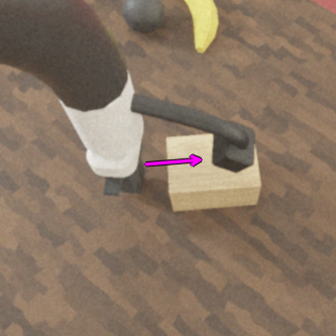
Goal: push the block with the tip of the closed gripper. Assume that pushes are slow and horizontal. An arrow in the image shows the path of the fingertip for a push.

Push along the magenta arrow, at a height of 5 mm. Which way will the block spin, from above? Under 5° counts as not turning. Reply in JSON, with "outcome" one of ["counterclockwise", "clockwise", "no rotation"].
{"outcome": "clockwise"}
